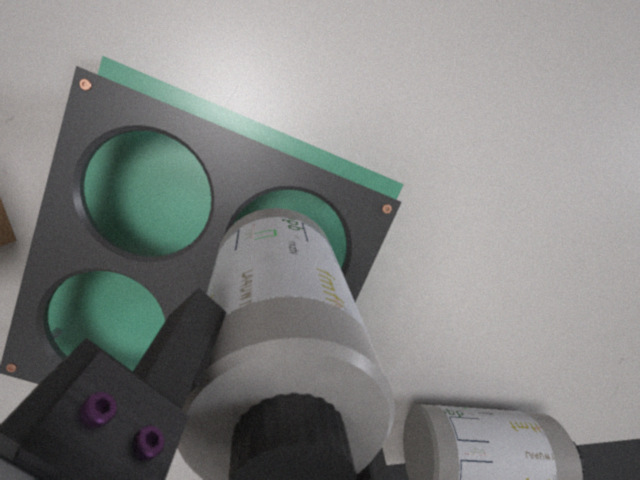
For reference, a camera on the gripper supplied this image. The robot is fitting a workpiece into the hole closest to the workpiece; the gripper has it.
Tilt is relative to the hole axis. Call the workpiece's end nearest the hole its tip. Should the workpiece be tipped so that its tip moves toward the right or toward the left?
Its tip should move toward the right.
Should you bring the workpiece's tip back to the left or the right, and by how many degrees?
The right, 4°
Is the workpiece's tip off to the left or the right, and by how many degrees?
The left, 4°
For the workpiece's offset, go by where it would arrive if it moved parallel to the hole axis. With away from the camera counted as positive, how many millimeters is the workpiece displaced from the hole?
4 mm
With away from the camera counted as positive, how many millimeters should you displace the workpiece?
-4 mm
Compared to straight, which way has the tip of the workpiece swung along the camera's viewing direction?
Toward the camera
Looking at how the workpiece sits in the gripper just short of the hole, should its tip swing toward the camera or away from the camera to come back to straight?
Its tip should swing 9° away from the camera.
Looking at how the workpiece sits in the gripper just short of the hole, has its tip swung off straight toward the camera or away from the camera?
Its tip has swung 9° toward the camera.
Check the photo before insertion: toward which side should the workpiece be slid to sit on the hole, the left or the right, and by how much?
The right, 6 mm
